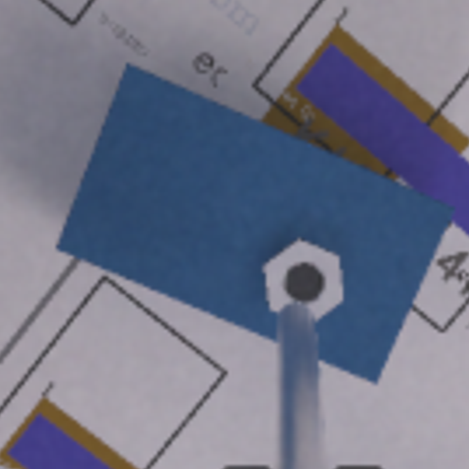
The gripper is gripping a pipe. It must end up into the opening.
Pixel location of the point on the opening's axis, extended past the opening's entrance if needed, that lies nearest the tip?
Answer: (309, 298)
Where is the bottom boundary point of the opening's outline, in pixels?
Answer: (304, 302)
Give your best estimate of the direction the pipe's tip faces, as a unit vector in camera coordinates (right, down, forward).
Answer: [0.00, -0.29, 0.96]
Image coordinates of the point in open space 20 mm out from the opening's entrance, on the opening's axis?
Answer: (308, 294)
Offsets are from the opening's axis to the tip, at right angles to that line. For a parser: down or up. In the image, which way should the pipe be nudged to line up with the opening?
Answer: up
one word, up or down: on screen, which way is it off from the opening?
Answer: down
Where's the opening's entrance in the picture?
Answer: (304, 283)
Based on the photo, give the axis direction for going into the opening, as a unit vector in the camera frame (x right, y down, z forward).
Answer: [-0.02, -0.23, 0.97]
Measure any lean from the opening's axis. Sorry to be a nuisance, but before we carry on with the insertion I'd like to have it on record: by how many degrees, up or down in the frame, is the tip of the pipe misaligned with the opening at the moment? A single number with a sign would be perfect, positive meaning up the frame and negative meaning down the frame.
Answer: +4°
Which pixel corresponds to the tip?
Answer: (296, 319)
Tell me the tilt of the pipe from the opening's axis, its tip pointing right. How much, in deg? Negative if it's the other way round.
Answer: 1
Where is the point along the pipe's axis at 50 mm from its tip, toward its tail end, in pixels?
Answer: (298, 389)
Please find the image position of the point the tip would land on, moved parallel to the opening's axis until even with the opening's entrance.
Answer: (292, 301)
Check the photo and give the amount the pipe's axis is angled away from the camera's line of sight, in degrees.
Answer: 11°
